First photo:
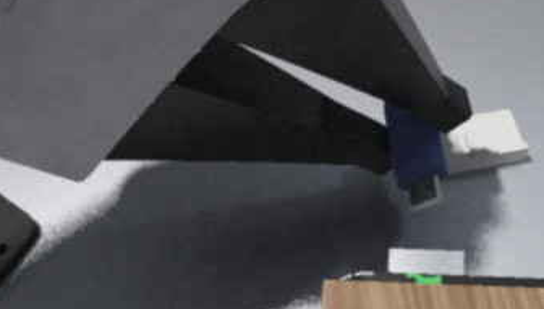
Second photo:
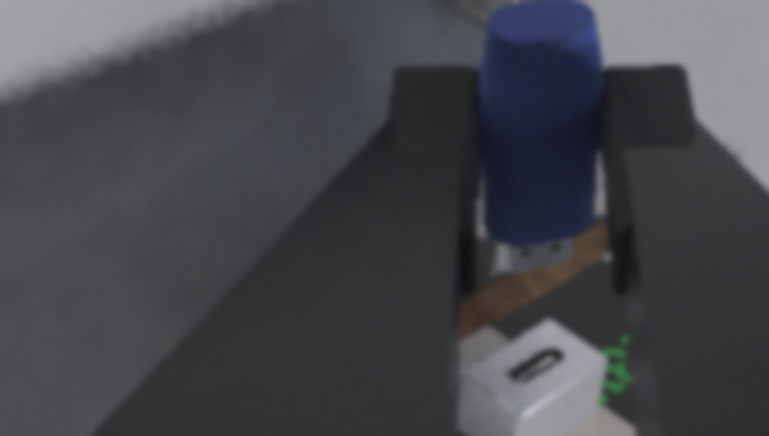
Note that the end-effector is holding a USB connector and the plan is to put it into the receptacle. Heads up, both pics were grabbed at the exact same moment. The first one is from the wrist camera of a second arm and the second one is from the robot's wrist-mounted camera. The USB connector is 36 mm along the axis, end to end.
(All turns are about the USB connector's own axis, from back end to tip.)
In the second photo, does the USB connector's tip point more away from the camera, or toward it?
away
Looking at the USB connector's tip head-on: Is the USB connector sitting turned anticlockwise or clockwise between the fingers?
clockwise
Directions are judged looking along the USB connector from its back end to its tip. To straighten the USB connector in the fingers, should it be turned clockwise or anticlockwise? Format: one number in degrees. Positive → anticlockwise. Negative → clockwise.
-16
